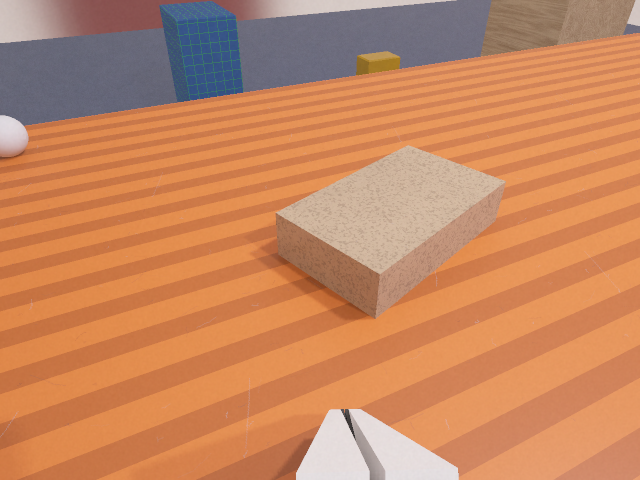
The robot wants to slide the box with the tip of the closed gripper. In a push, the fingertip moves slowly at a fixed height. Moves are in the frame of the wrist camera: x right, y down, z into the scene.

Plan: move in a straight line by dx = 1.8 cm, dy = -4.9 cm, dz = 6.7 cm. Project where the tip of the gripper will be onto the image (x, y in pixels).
[376, 253]

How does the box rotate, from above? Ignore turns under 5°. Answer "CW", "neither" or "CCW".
neither

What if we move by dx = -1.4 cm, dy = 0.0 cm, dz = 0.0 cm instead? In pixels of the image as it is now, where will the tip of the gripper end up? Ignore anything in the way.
[299, 423]
